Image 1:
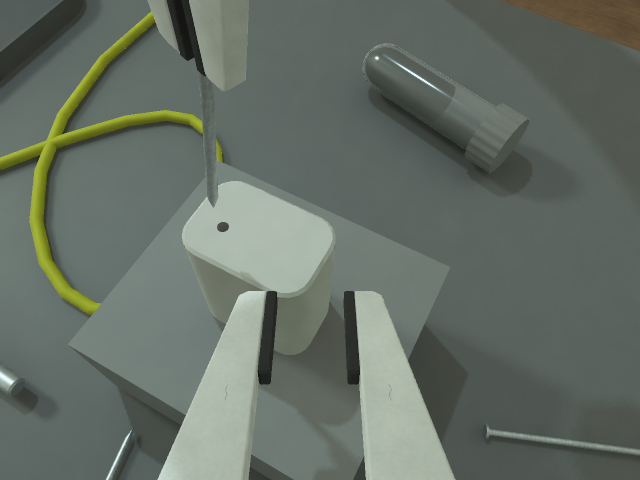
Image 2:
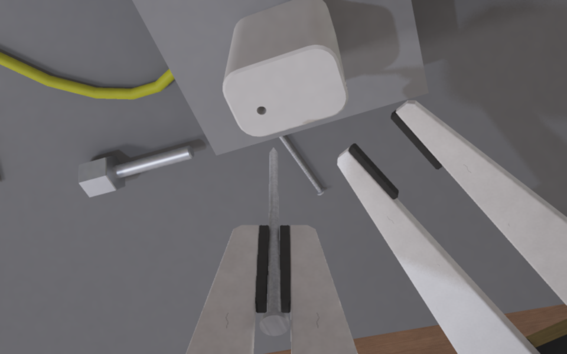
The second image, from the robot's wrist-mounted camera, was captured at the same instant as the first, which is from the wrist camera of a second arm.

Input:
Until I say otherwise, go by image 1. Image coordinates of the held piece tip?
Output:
(213, 206)

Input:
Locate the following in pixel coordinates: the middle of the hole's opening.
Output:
(222, 226)

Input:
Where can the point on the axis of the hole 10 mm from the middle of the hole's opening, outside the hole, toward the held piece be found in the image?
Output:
(217, 204)

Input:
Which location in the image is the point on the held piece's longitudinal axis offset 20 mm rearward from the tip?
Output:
(209, 142)

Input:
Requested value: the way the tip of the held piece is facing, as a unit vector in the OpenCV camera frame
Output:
[-0.13, 0.56, 0.82]

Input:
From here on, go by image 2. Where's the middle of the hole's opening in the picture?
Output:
(261, 110)

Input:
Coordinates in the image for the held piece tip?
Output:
(273, 148)

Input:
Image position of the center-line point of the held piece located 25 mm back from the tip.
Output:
(273, 194)

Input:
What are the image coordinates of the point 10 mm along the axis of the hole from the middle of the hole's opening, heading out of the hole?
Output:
(260, 127)

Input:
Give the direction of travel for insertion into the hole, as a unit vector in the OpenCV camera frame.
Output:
[0.00, -0.62, 0.78]

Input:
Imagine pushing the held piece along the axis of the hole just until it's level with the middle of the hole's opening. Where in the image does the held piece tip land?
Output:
(274, 118)

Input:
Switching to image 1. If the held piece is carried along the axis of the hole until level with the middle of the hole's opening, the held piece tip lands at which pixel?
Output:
(223, 243)

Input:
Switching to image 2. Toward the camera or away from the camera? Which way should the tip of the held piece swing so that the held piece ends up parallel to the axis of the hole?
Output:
Toward

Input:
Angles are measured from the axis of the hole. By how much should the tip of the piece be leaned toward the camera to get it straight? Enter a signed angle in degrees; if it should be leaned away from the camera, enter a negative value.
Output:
7°

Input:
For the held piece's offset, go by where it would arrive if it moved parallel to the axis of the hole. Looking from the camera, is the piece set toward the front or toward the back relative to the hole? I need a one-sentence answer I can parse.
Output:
It is set toward the back.

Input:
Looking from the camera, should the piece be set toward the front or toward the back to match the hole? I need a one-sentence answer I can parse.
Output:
It should be set toward the front.
